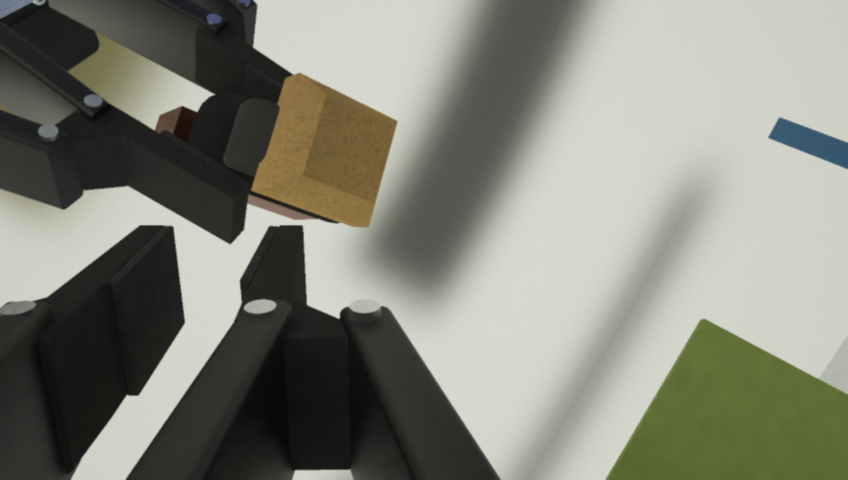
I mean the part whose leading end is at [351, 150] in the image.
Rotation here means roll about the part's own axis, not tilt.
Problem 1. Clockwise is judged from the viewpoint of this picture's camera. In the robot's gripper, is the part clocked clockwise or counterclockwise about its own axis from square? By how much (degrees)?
32 deg counterclockwise

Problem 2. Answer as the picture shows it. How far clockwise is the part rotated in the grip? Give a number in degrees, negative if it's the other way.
-32

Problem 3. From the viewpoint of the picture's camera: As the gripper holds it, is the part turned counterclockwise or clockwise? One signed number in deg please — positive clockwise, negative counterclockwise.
-32
